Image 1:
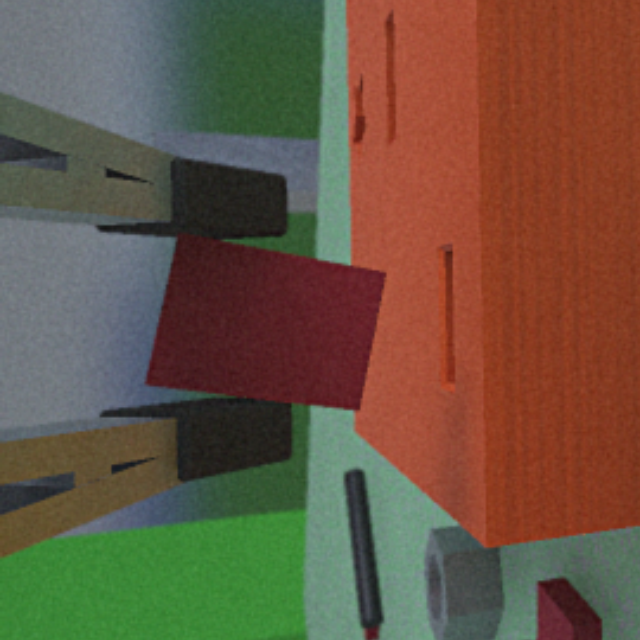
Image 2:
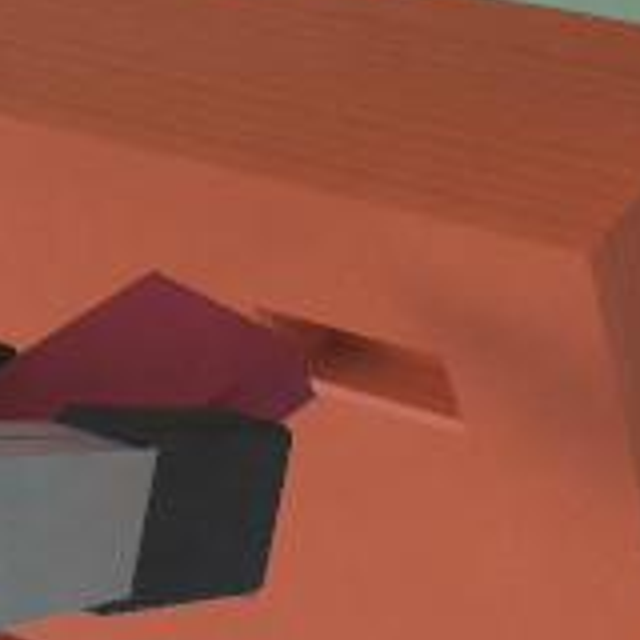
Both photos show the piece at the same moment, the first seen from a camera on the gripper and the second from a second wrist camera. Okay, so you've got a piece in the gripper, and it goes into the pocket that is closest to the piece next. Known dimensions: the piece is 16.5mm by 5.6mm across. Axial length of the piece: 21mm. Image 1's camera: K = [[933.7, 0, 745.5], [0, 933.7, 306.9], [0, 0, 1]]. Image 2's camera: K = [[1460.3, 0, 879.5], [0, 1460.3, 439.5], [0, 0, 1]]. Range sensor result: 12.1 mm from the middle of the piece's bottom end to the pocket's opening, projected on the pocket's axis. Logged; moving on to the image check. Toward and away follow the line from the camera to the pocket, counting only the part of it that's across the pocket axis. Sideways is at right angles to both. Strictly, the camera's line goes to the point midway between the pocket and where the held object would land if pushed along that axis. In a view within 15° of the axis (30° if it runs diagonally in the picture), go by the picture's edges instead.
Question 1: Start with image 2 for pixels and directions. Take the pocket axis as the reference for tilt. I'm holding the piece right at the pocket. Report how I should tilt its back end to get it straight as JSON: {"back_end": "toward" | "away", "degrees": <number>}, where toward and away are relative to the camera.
{"back_end": "toward", "degrees": 8}

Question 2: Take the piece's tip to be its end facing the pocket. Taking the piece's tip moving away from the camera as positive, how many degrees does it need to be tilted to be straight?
8°

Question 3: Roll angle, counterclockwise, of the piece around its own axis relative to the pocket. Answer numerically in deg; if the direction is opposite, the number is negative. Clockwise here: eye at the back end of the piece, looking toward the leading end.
0

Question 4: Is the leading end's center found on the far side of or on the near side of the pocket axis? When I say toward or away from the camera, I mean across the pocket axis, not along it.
Near side

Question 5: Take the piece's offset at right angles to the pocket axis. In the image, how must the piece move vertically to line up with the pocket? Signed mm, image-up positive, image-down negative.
-9.2 mm

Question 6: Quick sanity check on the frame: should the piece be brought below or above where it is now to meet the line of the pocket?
Below

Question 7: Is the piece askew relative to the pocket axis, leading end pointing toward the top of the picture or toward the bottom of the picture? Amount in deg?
8° down
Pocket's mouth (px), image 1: (446, 317)
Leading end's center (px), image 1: (369, 340)
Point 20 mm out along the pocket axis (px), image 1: (287, 321)
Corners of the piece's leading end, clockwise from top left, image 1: (379, 274), (386, 272), (359, 411), (353, 407)
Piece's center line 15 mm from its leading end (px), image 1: (228, 318)
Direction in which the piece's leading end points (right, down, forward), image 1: [0.85, 0.18, 0.49]
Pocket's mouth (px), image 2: (360, 370)
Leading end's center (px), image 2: (234, 331)
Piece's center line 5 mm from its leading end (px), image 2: (181, 368)
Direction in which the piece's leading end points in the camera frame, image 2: [0.55, -0.60, 0.58]
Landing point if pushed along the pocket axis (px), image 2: (331, 241)
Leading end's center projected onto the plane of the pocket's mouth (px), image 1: (472, 337)

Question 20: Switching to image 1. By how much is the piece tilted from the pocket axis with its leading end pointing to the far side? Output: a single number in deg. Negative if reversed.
1

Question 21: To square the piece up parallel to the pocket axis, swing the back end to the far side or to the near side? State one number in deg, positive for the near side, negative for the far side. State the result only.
-1

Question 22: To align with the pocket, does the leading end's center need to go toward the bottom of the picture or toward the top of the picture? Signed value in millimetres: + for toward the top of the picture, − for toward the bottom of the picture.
2.7

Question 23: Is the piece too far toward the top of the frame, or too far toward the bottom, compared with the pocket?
Too far toward the bottom
